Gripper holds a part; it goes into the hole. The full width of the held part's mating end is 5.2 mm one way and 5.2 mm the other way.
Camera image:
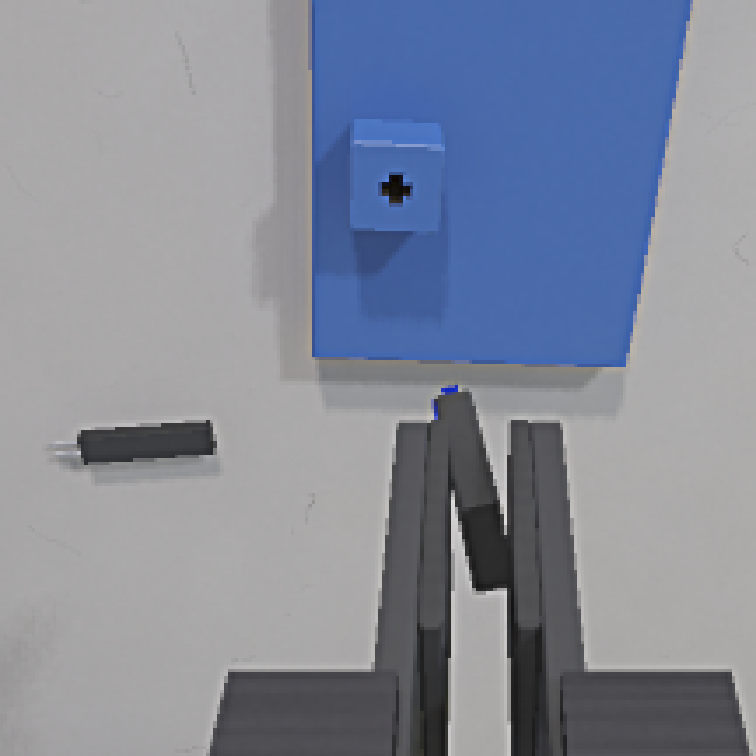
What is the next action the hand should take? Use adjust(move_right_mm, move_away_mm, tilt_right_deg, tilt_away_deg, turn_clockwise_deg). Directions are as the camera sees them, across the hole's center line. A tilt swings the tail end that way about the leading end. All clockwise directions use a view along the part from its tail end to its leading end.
adjust(-5.9, -3.4, -4, 0, 13)
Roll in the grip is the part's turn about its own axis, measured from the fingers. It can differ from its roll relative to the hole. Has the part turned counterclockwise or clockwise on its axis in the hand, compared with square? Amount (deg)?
Can't tell exactly from this view: probably between 0.0° and 27.0° counterclockwise. A closer look or another angle would help.
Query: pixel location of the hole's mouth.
(395, 189)
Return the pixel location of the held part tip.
(452, 403)
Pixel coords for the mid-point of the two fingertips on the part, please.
(479, 500)
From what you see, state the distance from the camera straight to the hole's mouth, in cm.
20.5 cm
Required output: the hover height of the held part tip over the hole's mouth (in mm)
61 mm
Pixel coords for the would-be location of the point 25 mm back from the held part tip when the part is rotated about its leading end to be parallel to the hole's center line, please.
(464, 524)
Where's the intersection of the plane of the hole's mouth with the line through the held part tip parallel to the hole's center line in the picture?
(432, 206)
